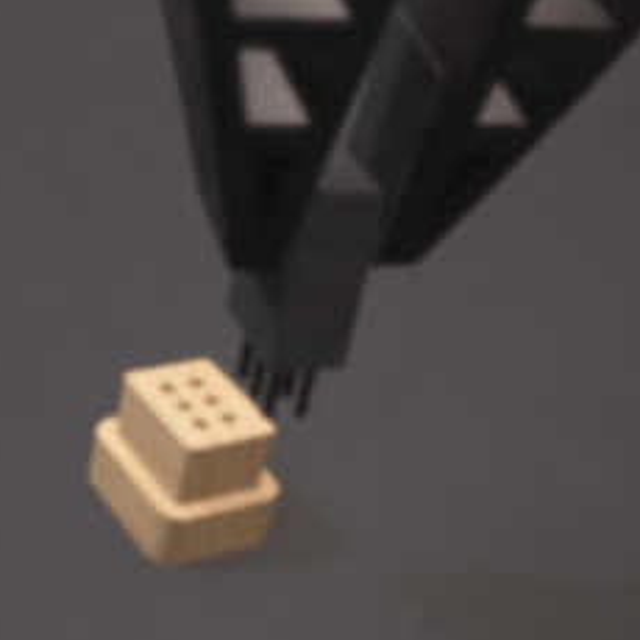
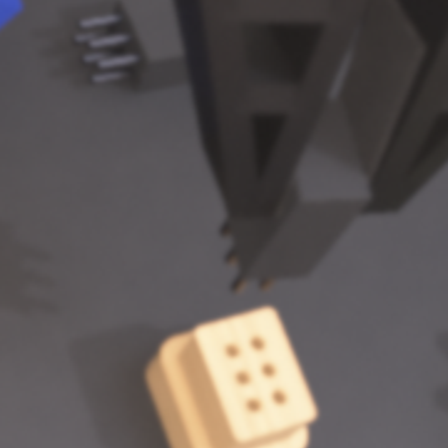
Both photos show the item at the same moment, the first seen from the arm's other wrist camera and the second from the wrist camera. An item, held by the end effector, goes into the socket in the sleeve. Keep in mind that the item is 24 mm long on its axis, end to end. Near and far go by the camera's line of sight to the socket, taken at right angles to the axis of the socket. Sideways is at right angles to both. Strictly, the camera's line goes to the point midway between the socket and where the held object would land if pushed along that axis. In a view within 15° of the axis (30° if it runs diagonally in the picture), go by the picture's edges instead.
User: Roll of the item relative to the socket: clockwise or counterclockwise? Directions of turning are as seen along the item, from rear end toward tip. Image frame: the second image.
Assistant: Clockwise
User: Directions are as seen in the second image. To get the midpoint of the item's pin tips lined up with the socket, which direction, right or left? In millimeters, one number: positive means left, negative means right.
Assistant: -9.6
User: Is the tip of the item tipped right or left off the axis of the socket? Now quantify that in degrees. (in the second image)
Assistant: 0°
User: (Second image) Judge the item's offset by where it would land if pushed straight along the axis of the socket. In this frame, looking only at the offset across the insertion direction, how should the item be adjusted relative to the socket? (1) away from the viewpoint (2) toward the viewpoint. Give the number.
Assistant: 2
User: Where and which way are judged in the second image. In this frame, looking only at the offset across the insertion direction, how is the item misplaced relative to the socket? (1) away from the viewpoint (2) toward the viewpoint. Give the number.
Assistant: 1
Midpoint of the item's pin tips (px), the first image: (269, 395)
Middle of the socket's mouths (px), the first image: (199, 402)
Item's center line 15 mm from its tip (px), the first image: (301, 258)
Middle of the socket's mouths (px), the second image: (255, 373)
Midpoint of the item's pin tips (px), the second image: (244, 259)
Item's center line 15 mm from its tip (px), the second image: (290, 193)
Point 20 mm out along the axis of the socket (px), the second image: (323, 299)
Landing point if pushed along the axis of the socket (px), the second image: (221, 289)
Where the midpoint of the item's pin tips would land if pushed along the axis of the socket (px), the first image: (253, 462)
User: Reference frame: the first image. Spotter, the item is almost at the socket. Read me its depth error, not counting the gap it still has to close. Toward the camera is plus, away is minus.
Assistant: +8.6 mm
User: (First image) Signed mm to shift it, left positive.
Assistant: 7.0 mm
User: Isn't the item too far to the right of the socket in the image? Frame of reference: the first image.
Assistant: Yes
